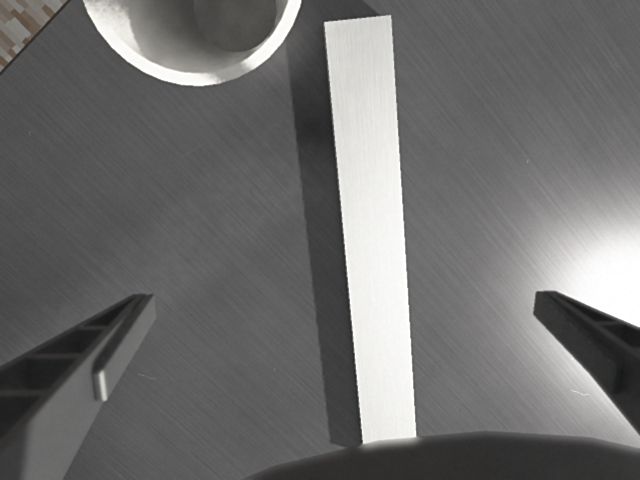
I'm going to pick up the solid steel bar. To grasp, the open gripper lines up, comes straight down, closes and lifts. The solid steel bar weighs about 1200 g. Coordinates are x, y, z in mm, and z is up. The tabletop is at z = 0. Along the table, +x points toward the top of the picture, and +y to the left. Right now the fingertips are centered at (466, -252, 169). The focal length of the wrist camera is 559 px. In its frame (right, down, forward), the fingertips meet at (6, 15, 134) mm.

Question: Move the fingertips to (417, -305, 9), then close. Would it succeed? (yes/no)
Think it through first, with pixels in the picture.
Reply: Open fingertips: (337, 270) and (504, 268)
Their height above the table: 9 mm
Way in: clear.
The fingers overlap it by 11 mm from their tips.
Width at the pads: 31 mm
Once gripped, the pads press on it about 5° from head-on.
Weight: about 1200 g
Center of mass: (374, 267), 2 mm horizontally from the middle of where it's gripped
The pads can hold that.
Answer: yes

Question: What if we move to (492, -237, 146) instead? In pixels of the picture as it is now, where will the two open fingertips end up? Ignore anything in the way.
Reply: (111, 179) and (456, 179)

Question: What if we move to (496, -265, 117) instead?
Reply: (230, 150) and (519, 150)

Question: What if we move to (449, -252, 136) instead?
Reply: (187, 315) and (485, 312)

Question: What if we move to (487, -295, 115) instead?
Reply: (326, 176) and (605, 175)
